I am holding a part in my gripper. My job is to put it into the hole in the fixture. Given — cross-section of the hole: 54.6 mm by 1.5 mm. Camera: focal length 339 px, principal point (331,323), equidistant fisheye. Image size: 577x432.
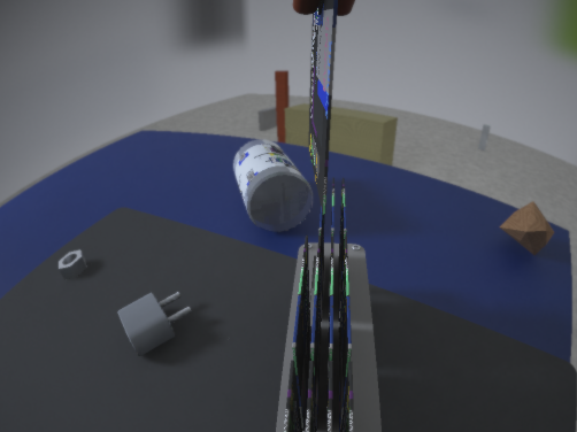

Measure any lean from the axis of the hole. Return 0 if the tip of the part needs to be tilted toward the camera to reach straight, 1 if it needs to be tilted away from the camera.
0
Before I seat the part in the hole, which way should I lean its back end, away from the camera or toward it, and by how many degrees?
Away from the camera, by 4 degrees.
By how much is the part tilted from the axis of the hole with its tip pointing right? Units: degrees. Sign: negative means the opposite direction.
-1
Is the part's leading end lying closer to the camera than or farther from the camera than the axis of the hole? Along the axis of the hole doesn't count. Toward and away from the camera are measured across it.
Closer
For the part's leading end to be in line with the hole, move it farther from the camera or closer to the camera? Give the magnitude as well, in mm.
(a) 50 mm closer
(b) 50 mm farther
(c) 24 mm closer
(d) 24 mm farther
d
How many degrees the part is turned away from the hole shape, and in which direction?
8° counterclockwise
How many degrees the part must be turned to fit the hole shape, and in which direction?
8° clockwise
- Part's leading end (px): (315,175)
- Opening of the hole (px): (312,284)
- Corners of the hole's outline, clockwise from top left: (313,256), (316,256), (311,319), (308,319)
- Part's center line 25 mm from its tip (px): (317,109)
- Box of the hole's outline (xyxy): [308, 256, 316, 319]
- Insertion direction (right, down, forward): [-0.02, 0.68, 0.73]
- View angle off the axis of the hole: 49 deg
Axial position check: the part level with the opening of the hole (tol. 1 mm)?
No
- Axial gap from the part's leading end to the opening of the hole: 73 mm
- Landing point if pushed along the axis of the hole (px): (316,316)
